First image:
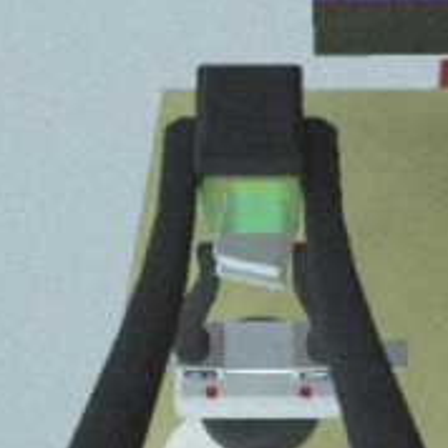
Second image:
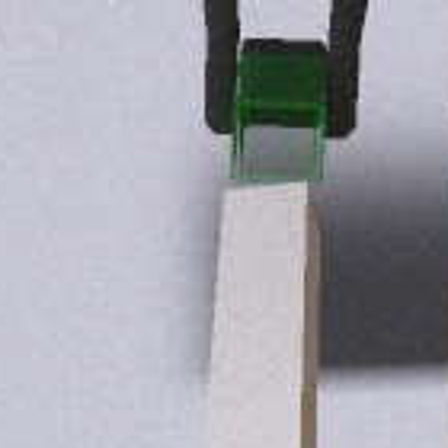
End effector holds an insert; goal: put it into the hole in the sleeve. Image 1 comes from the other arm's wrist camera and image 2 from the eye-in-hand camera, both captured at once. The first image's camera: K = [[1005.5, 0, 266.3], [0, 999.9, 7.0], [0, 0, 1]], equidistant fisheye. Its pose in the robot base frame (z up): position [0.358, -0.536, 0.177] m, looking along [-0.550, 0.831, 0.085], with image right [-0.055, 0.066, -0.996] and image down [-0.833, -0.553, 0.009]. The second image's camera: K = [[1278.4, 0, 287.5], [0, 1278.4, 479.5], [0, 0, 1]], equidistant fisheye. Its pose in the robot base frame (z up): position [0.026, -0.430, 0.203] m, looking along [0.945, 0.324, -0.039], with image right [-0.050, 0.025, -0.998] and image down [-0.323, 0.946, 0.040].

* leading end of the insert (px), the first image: [252, 228]
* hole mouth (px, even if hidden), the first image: [251, 190]
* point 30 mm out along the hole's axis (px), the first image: [253, 252]
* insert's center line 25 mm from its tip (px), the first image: [254, 237]
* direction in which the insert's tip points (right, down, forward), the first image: [0.00, -0.29, -0.96]
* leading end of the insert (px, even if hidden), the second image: [273, 212]
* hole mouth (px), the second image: [278, 142]
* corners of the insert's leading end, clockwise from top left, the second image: [227, 189], [304, 181], [316, 233], [243, 240]
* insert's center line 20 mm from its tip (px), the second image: [268, 312]
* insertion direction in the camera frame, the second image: [0.02, -0.66, 0.75]
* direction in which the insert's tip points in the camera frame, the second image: [0.03, -0.85, 0.52]
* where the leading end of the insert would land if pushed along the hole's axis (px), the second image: [277, 150]
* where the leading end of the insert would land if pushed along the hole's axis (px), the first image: [250, 181]
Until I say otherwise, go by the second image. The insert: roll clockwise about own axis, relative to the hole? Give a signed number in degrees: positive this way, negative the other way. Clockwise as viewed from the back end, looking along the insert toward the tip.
-12
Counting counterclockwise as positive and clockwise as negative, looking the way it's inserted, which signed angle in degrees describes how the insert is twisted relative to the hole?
12°
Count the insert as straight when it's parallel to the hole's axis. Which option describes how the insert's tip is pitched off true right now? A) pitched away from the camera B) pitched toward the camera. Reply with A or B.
B
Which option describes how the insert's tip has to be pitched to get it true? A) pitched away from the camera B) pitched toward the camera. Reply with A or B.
A
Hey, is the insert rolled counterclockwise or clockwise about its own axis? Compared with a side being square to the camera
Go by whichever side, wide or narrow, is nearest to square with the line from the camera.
counterclockwise
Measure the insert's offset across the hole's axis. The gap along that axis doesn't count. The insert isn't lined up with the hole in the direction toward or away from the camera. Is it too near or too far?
Too far
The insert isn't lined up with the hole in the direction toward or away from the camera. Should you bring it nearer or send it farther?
Nearer
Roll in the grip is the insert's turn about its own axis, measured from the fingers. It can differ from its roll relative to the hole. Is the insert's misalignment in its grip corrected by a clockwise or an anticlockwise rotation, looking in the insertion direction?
Clockwise
